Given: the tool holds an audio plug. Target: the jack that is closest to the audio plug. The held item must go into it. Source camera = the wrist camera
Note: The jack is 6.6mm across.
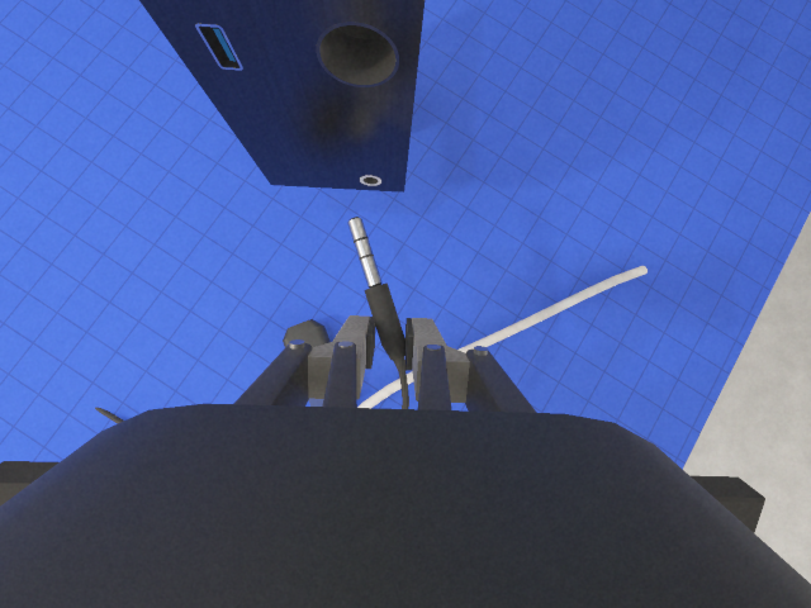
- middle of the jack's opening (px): (370, 180)
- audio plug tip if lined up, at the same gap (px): (368, 221)
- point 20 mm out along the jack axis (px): (368, 225)
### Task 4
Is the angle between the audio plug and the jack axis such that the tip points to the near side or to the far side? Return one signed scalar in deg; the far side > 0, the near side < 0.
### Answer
-5
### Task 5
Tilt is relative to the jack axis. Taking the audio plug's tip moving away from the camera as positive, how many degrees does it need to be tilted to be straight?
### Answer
5°
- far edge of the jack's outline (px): (370, 184)
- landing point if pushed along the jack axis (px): (356, 177)
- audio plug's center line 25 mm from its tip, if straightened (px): (350, 277)
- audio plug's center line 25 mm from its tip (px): (372, 275)
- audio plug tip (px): (354, 218)
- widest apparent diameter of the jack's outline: 15 px
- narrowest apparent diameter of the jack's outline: 7 px
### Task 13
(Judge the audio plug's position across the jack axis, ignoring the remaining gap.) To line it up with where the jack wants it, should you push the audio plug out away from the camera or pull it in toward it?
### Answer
Push out
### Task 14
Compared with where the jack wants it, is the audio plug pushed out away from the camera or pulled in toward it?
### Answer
Pulled in
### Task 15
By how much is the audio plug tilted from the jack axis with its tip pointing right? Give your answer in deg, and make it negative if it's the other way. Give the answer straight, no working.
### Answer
-21
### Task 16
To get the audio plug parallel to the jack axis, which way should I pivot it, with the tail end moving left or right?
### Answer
left
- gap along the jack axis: 18 mm
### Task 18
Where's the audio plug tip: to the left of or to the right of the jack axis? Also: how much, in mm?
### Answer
6 mm left
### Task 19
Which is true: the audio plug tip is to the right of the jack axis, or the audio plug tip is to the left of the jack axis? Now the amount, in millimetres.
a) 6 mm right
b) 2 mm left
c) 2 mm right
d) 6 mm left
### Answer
d
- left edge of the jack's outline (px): (362, 179)
